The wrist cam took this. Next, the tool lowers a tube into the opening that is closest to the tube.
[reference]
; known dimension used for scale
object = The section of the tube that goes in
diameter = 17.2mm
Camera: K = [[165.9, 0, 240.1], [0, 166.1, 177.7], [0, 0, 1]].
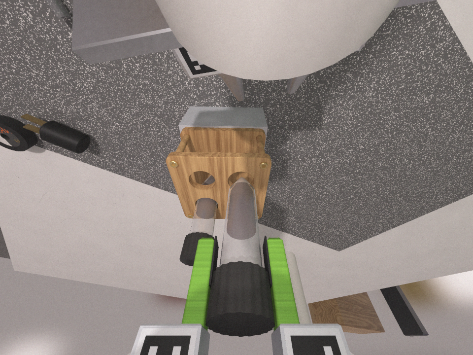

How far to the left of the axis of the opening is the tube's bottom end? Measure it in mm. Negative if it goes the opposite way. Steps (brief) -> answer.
Tip at x=242, y=179, opening at x=240, y=181
Gap along the axis ≈ 0.9 mm
Pushed straight in, it lands at x=242, y=178
Its miss has a component of 1.1 px to the right
Scale that way ≈ 1.36 px/mm
Offset = 1.1 / 1.36 = 0.8 mm
=> -0.8

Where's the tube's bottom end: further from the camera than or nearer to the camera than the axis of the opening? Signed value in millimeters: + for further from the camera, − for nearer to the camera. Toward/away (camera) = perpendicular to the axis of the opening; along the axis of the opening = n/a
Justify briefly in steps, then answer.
Tip at x=242, y=179, opening at x=240, y=181
Gap along the axis ≈ 0.9 mm
Pushed straight in, it lands at x=242, y=178
Its miss has a component of 2.8 px nearer to the camera
Scale that way ≈ 0.99 px/mm
Offset = 2.8 / 0.99 = 2.8 mm
=> -2.8

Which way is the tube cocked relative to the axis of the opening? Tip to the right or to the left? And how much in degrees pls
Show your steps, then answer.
Tip at x=242, y=179
50 mm back along its center line: x=241, y=238
If it were straight, that would be at x=242, y=248
The difference has a component of 1.3 px to the left
At about 2.05 px/mm, that's 1.3 / 2.05 = 0.6 mm
Its rear end leans asin(0.6 / 50) = 1° that way, so its tip points to the right
=> 1 degree right

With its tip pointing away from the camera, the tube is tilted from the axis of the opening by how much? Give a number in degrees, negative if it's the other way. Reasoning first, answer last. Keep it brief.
If it were straight, the tube would be seen about 43° from end-on
It's seen about 34° from end-on
Its rear end leans 43 - 34 = 9° nearer to the camera, so its tip points further from the camera
=> +9
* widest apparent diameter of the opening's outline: 26 px
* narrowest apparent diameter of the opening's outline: 19 px
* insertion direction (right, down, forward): [0.00, -0.68, 0.73]
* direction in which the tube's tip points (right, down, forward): [0.01, -0.55, 0.84]
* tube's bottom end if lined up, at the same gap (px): x=240, y=182
